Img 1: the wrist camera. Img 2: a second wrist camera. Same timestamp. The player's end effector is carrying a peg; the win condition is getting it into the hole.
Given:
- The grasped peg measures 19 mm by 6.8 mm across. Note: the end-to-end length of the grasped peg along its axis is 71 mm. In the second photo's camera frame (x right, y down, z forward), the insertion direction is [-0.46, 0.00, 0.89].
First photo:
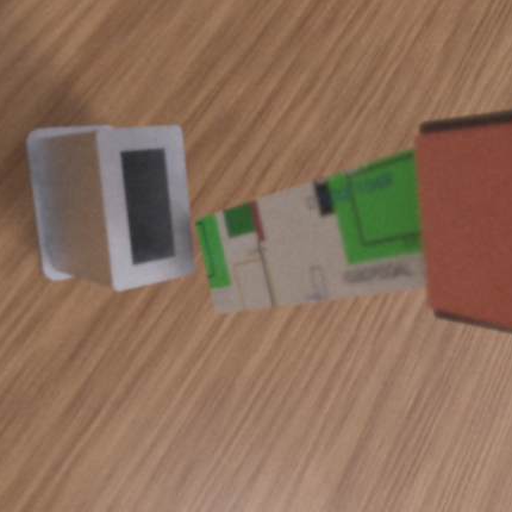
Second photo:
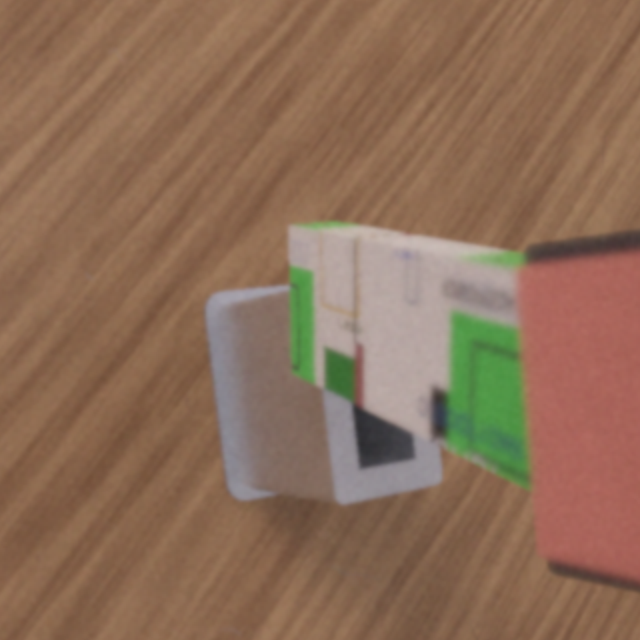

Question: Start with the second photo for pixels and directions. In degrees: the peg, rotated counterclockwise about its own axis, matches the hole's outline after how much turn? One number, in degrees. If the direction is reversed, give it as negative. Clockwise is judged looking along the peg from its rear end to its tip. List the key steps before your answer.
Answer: Across its tip, its midline runs from (309, 232) to (311, 359)
Matched to the hole, that would run from (309, 232) to (311, 359)
So it's rolled about 0°
Final answer: 0
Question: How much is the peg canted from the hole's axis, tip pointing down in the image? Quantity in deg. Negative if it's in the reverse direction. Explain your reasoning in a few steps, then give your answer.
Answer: Tip at (310, 296)
30 mm back along its center line: (435, 337)
If it were straight, that would be at (448, 269)
The difference has a component of 66.4 px down in the image
At about 9.65 px/mm, that's 66.4 / 9.65 = 6.9 mm
Its rear end leans asin(6.9 / 30) = 13° that way, so its tip points up in the image
Final answer: -13
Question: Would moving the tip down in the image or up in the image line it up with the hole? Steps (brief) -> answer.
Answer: Tip at (310, 296), hole at (378, 387)
Gap along the axis ≈ 3.9 mm
Pushed straight in, it lands at (296, 299)
Its miss has a component of 96.1 px up in the image
Scale that way ≈ 7.38 px/mm
Offset = 96.1 / 7.38 = 13.0 mm
Final answer: down
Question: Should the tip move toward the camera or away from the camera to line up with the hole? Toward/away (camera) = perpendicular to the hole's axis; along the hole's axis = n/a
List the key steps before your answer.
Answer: The second photo: tip at (310, 296), hole at (378, 387)
The first photo: tip at (215, 264), hole at (148, 205)
Let g be the gap along the axis, d the offset away from the second photo's camera, and s the offset downward in the second photo
s ≈ -13.0 mm
In the second photo it looks -8.5 mm out along the axis: 0.53 g + 0.84 d + 0.07 s = -8.5
In the first photo it looks 13.9 mm out along the axis: 0.47 g - 0.87 d - 0.15 s = 13.9
Solving: g = 4.0 mm, d = -11.6 mm
Final answer: away
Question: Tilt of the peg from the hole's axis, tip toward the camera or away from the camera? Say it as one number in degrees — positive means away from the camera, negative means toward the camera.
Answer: 4
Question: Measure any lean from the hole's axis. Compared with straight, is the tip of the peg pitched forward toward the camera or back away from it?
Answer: The tip is pitched back away from the camera.
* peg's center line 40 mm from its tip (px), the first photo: (365, 230)
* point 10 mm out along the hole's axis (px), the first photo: (175, 207)
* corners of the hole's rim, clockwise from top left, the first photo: (119, 151), (164, 147), (175, 256), (132, 265)
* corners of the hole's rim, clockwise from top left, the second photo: (340, 312), (398, 306), (415, 458), (359, 470)
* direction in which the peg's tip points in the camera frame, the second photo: [-0.42, -0.23, 0.88]
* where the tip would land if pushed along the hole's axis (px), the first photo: (204, 262)
